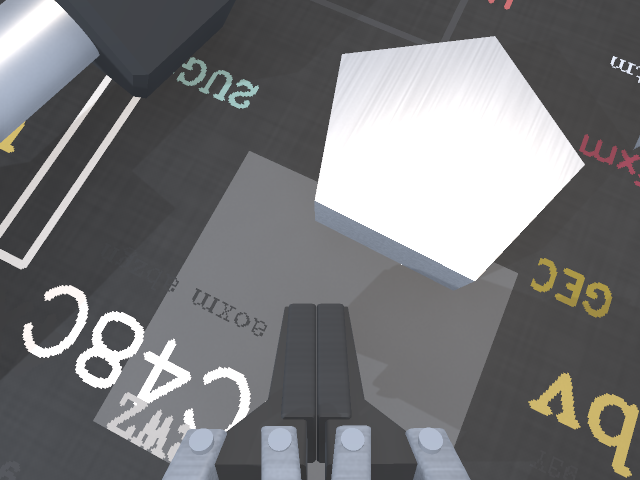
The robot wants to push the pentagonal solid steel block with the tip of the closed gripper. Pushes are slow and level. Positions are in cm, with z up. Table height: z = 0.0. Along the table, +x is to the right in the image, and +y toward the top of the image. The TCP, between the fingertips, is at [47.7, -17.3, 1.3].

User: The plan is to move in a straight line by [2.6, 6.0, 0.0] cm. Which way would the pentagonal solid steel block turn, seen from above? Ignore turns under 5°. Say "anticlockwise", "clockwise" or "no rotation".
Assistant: clockwise

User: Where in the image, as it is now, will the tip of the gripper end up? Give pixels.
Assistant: [397, 136]

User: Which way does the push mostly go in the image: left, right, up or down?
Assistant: up
